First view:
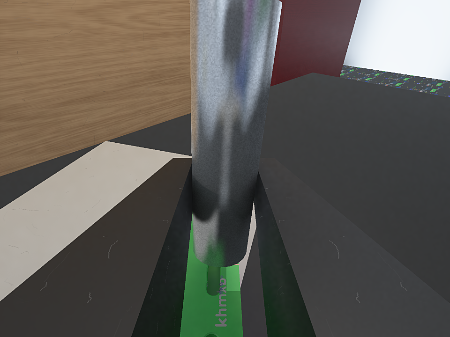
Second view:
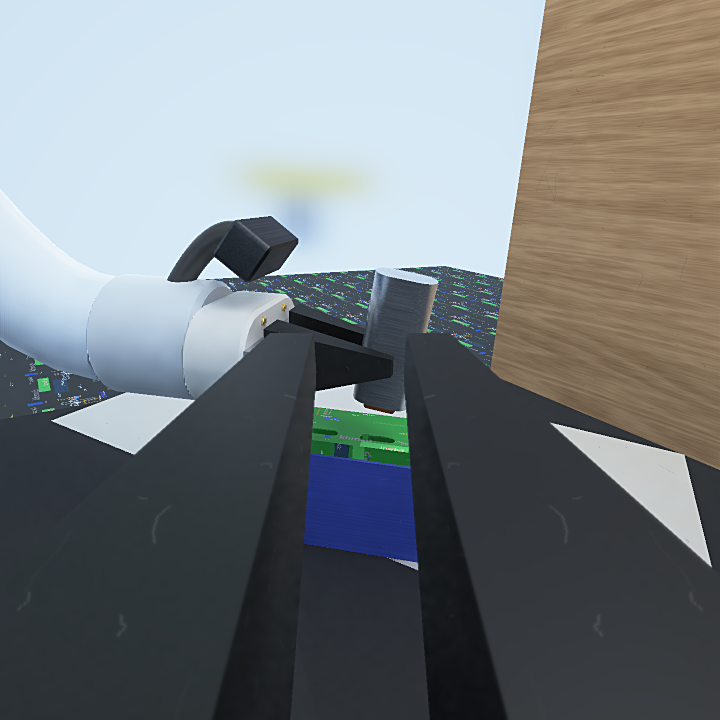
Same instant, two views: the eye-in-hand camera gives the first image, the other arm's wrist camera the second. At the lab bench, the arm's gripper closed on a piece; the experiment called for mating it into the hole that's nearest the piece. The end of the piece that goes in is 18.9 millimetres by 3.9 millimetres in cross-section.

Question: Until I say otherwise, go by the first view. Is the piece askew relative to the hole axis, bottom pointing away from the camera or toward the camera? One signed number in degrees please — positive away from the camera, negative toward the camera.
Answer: -7.2
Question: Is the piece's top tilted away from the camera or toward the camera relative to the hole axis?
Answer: Away
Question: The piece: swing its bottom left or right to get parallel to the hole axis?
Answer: Right
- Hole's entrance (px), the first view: [213, 272]
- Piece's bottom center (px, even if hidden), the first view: [219, 244]
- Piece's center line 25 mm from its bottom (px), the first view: [222, 194]
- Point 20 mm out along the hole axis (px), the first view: [212, 245]
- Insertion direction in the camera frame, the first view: [0.00, 0.81, 0.58]
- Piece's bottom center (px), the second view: [378, 409]
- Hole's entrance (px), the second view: [377, 438]
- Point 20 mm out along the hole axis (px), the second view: [379, 408]
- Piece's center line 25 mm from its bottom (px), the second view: [386, 371]
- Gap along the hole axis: 21 mm
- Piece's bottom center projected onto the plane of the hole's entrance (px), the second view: [376, 440]
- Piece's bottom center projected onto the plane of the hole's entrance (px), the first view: [219, 272]
